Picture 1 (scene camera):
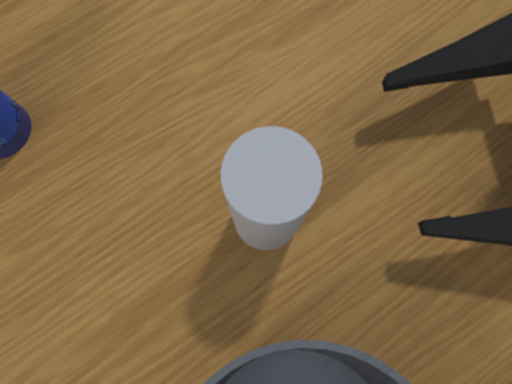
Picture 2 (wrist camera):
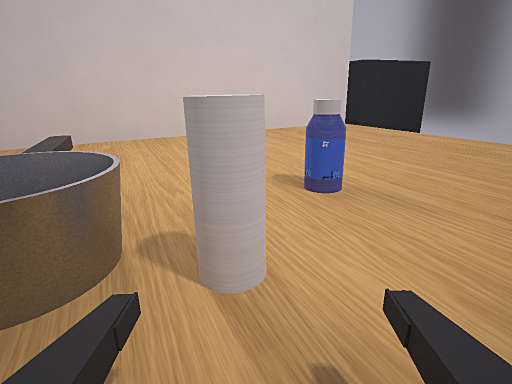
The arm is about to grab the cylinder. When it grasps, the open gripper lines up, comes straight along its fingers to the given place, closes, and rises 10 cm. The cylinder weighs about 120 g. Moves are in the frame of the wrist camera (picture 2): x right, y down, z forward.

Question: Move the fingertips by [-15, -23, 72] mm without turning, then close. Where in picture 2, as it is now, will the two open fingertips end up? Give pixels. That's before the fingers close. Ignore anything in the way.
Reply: [162, 213] and [302, 211]

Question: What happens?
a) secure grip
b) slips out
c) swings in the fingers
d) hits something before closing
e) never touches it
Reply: a
